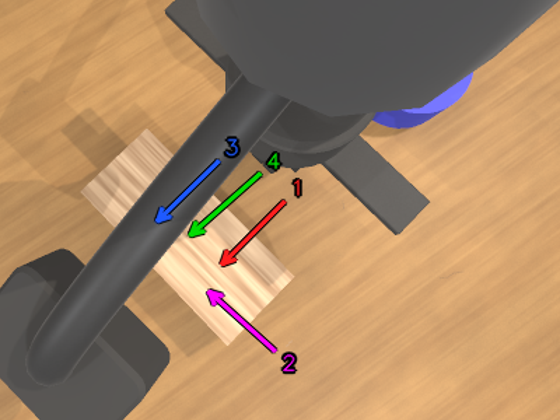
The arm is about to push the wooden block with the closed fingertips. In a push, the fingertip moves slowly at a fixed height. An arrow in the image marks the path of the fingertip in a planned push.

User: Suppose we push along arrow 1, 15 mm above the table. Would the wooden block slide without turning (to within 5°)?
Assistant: No
